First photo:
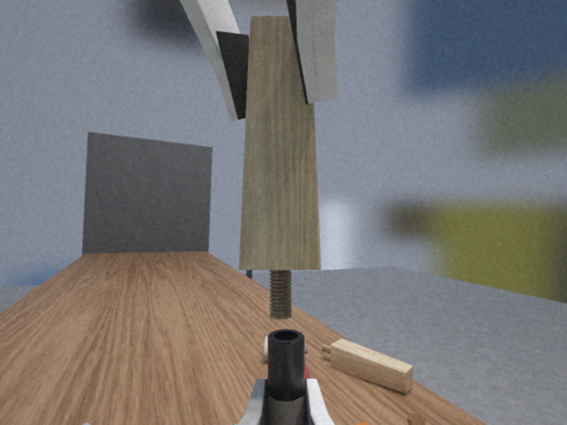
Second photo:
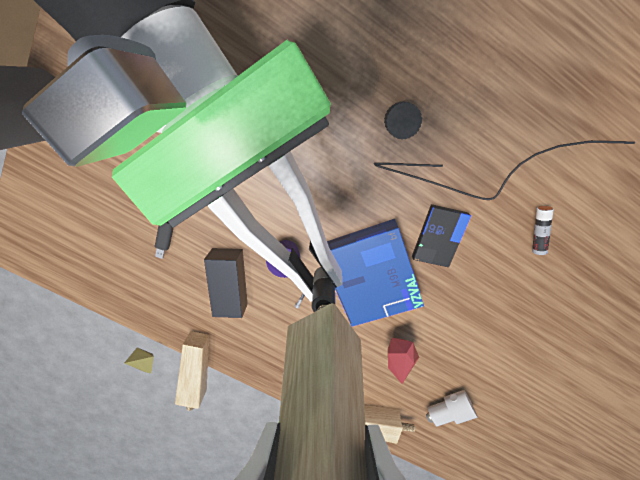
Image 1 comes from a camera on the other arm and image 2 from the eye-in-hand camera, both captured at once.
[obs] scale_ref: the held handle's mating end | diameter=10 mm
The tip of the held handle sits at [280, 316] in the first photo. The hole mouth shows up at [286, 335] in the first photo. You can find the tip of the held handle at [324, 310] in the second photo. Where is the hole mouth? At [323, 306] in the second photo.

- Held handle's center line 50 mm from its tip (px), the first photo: [280, 200]
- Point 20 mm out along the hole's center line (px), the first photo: [286, 289]
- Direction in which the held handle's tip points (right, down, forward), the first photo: [0.00, 1.00, -0.02]
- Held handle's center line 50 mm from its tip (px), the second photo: [323, 369]
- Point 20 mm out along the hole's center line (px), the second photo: [323, 325]
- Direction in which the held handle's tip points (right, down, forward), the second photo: [0.02, -0.40, 0.92]
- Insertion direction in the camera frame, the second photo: [0.02, -0.40, 0.92]
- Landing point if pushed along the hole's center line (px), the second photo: [325, 302]
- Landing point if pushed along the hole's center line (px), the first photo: [280, 337]
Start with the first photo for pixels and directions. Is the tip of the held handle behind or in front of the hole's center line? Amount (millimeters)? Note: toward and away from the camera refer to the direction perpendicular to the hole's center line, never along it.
In front, 2 mm
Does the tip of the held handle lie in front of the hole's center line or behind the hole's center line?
In front
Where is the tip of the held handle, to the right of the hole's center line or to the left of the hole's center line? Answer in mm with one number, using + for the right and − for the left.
-2
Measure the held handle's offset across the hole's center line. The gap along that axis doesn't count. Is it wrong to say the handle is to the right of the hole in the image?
Yes
